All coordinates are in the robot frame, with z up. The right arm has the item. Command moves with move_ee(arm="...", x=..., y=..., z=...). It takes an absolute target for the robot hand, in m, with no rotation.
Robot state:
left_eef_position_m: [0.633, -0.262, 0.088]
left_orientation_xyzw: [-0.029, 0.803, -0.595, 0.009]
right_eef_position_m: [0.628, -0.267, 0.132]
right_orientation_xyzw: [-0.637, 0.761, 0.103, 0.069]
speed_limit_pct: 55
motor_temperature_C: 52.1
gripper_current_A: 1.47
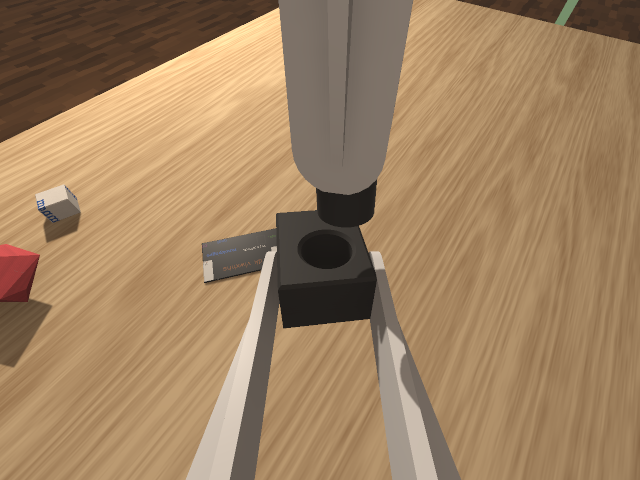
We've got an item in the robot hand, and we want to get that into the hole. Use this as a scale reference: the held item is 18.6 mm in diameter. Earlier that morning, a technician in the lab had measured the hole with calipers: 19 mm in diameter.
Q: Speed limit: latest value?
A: 55%
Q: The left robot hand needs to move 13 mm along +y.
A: move_ee(arm="left", x=0.633, y=-0.249, z=0.088)
